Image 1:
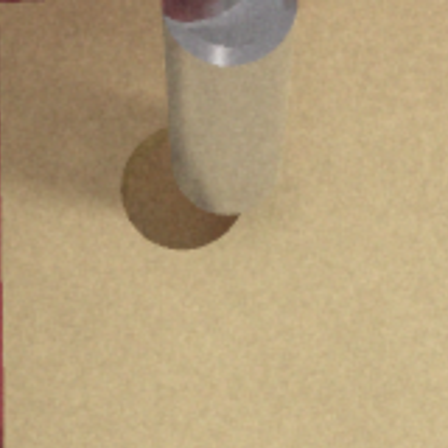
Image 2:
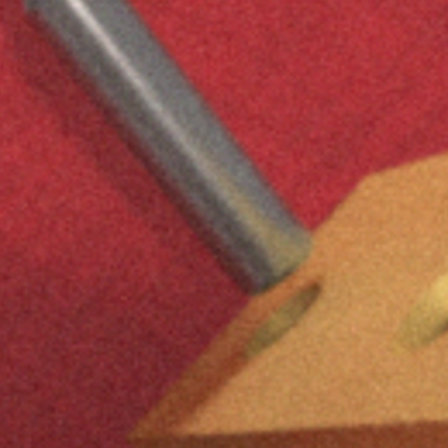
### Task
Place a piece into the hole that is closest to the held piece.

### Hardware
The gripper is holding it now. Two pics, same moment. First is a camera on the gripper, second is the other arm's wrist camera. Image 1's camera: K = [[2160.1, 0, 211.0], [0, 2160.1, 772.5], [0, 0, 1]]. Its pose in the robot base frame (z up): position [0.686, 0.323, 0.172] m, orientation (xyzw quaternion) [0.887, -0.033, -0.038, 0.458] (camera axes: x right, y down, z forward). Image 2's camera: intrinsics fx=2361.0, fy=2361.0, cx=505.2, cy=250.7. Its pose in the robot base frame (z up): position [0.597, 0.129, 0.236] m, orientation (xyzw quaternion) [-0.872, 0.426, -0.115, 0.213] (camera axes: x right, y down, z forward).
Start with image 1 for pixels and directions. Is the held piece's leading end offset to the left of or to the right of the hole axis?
Right

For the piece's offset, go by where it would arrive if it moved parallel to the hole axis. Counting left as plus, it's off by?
-4 mm

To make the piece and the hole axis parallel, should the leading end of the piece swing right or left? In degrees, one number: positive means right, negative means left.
5

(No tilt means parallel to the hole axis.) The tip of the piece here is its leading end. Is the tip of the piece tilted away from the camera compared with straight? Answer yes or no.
yes
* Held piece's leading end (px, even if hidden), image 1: (226, 163)
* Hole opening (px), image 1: (184, 187)
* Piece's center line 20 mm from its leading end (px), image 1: (228, 77)
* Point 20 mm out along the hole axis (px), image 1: (153, 105)
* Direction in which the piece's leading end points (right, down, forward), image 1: [0.00, 0.03, 1.00]
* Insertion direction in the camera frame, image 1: [0.10, 0.03, 0.99]
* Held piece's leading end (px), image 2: (283, 272)
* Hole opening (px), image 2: (281, 321)
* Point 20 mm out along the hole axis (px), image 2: (141, 173)
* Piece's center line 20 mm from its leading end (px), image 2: (158, 112)
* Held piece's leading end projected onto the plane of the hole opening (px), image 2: (303, 294)
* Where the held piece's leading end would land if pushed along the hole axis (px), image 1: (230, 174)

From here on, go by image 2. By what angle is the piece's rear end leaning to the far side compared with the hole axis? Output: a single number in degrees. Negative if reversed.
1

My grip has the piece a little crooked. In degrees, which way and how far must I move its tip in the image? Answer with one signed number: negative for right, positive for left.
-5°

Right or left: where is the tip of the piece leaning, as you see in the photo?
left
